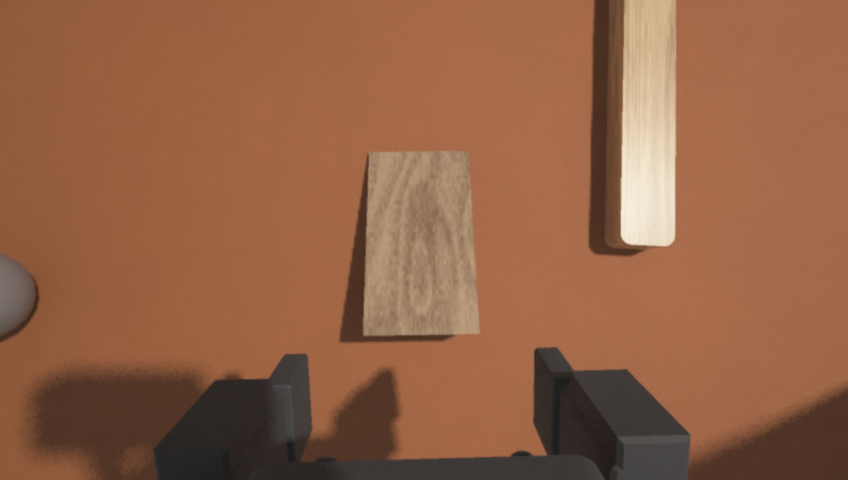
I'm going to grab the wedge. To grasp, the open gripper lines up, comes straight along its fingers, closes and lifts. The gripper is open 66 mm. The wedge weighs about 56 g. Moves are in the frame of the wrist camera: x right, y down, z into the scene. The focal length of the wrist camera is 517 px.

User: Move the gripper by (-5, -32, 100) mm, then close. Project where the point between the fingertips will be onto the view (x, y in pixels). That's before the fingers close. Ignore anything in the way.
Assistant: (413, 264)

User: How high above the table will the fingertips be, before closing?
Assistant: 18 mm

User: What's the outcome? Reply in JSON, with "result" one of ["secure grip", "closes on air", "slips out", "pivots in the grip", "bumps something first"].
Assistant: {"result": "secure grip"}
